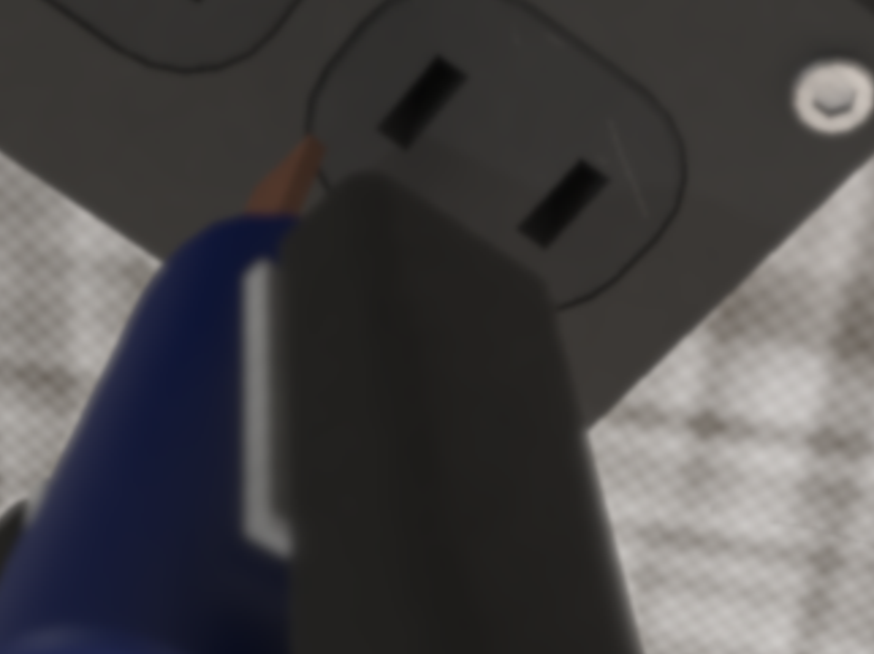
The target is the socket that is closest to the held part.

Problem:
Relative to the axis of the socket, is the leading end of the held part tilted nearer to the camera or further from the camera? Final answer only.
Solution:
nearer
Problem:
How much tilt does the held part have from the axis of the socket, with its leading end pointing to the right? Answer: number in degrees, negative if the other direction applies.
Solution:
1
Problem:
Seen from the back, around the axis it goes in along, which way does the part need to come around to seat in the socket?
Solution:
Counterclockwise
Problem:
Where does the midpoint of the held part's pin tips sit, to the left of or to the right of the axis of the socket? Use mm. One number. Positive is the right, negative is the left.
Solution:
-7.8
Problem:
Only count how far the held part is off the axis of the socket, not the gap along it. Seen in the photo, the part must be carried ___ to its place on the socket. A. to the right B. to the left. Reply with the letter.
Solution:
A
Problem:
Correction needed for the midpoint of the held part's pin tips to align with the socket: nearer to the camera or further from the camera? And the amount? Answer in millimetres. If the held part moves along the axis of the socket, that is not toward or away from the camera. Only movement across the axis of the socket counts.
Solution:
nearer, 4.6 mm
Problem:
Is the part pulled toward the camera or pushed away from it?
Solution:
pushed
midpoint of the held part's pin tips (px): (359, 222)
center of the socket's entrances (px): (492, 154)
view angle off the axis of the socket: 28°
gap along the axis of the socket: 6.4 mm
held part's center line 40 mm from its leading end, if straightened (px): (244, 573)
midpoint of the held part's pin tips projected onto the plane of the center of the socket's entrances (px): (373, 180)
